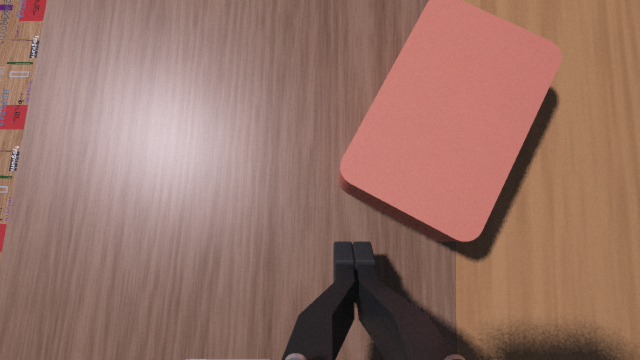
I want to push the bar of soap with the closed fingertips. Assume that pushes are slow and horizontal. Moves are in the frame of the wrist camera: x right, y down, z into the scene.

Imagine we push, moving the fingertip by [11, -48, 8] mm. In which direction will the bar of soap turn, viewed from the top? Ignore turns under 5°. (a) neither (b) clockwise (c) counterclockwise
b

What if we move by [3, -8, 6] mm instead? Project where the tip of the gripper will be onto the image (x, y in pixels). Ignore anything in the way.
[357, 238]

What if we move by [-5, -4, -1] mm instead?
[340, 252]

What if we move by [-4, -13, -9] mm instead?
[343, 234]
